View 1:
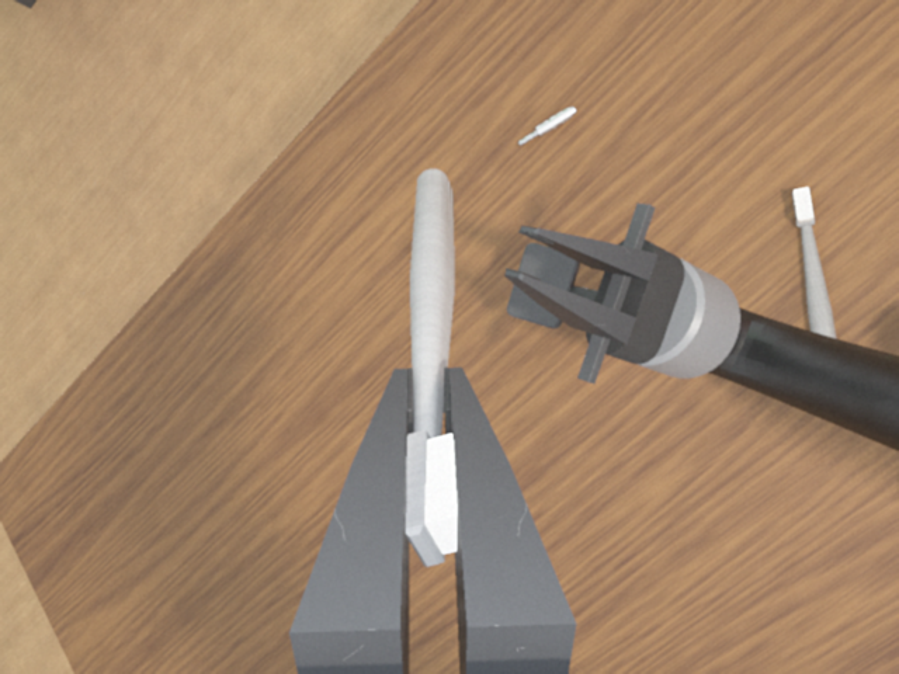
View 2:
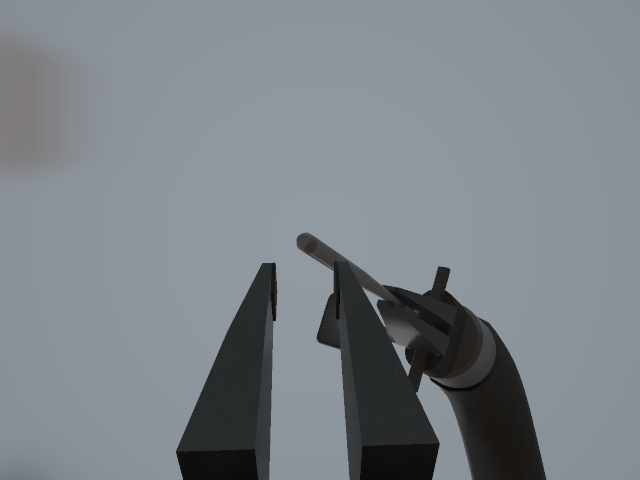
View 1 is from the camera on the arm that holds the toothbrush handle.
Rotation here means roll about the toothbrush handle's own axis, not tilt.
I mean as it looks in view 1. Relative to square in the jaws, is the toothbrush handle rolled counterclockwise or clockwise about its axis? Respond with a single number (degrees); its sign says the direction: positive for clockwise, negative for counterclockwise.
-20
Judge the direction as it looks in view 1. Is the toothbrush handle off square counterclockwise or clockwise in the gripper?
counterclockwise
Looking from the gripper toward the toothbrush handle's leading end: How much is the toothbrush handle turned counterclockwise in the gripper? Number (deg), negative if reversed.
20
